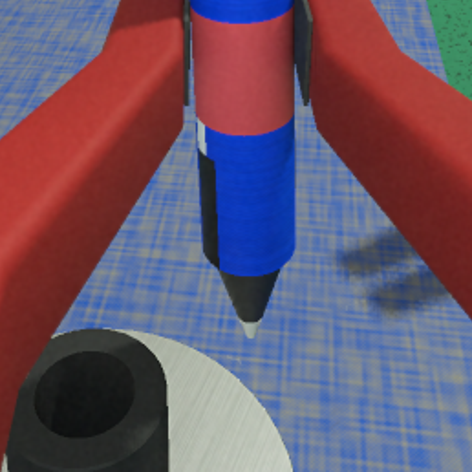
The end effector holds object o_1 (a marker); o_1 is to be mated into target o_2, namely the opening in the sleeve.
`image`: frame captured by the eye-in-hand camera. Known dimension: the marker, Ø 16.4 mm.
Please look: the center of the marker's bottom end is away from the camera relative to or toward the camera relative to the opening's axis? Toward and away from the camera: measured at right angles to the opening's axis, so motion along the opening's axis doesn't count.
Away
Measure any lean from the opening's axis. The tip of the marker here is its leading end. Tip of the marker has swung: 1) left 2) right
2
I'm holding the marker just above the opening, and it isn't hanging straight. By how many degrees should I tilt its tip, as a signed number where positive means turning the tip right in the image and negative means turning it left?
-1.9°
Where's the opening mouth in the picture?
[84, 392]
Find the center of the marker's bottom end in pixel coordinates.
[250, 334]
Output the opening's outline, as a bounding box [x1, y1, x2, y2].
[34, 351, 134, 438]
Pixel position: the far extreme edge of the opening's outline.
[88, 351]
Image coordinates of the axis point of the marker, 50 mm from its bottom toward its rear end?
[244, 97]
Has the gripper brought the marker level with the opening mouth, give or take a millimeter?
Yes
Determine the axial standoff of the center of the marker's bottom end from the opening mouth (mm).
0 mm
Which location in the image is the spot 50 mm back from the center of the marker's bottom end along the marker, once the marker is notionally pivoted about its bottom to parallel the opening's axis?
[255, 99]
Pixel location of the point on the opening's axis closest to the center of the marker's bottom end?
[84, 391]
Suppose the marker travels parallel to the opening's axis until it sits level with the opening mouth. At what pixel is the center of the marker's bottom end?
[250, 335]
